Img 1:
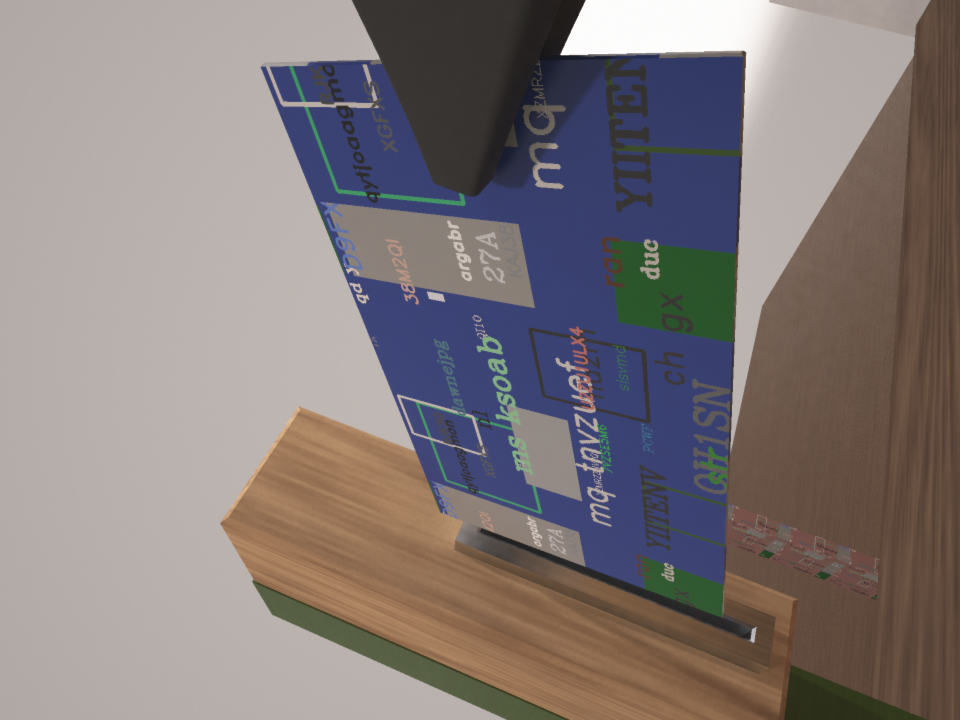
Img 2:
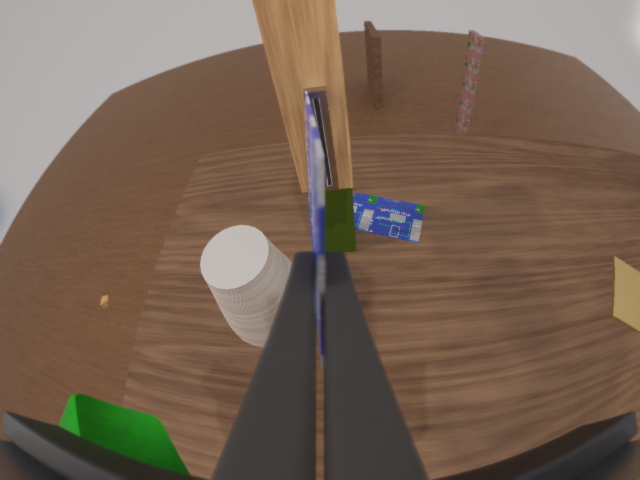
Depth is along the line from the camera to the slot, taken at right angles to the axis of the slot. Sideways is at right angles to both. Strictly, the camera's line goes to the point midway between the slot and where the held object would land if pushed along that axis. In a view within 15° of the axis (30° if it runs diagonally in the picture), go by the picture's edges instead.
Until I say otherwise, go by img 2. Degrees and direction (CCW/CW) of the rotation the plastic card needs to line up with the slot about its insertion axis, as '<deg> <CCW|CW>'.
8 CCW

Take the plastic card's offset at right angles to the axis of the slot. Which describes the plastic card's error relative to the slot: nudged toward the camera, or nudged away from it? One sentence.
It's nudged toward the camera.

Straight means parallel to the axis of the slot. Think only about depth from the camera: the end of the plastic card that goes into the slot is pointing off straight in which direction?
Away from the camera

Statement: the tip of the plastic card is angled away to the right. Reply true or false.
false

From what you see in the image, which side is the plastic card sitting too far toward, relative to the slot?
The left
